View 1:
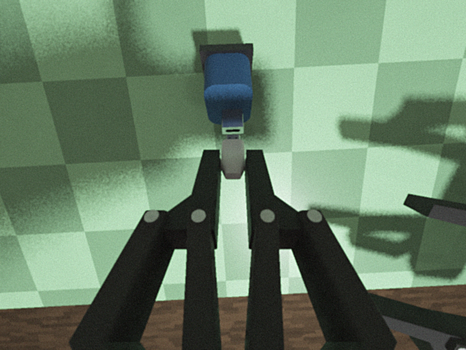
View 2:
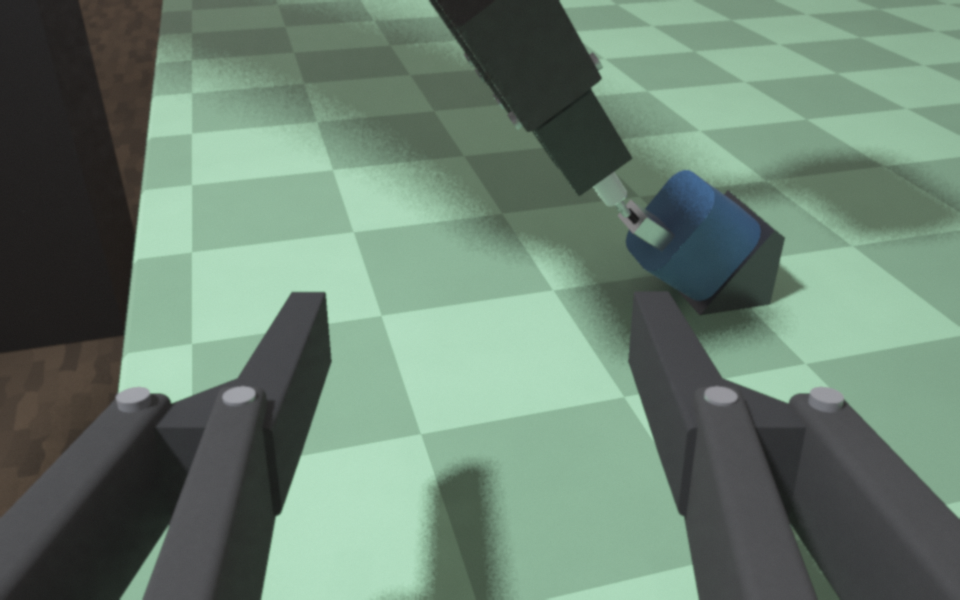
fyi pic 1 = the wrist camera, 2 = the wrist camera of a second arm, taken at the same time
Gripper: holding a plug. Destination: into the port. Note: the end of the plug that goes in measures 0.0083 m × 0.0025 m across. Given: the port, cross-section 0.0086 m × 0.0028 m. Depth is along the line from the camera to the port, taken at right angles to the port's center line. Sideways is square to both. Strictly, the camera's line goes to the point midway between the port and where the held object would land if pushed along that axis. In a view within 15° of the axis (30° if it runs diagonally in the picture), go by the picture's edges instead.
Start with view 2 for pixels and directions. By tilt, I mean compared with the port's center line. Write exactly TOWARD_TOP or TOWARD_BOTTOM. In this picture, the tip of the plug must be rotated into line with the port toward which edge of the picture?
TOWARD_TOP
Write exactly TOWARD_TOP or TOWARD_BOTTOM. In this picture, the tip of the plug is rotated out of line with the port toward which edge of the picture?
TOWARD_BOTTOM
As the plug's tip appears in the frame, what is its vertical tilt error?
Tip tilted down
